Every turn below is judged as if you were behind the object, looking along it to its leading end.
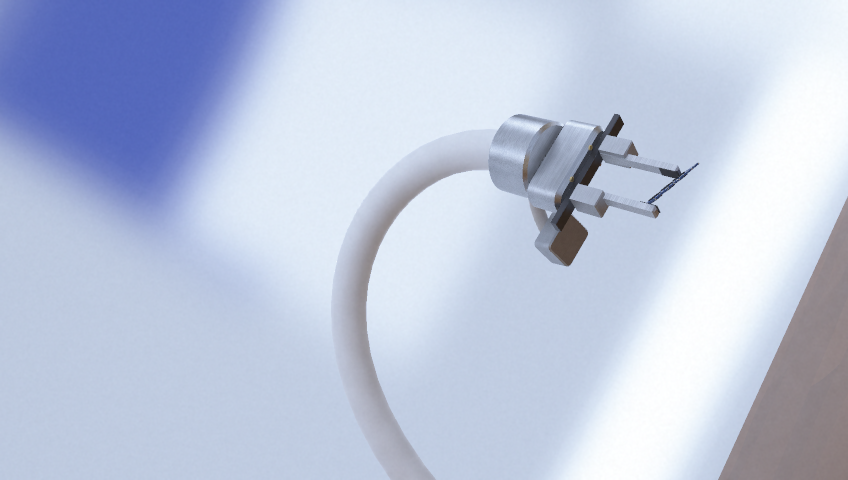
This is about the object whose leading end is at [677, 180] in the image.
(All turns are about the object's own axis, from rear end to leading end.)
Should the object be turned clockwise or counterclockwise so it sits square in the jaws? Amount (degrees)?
clockwise, 20 deg
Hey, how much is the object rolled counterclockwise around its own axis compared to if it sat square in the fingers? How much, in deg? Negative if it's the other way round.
+20
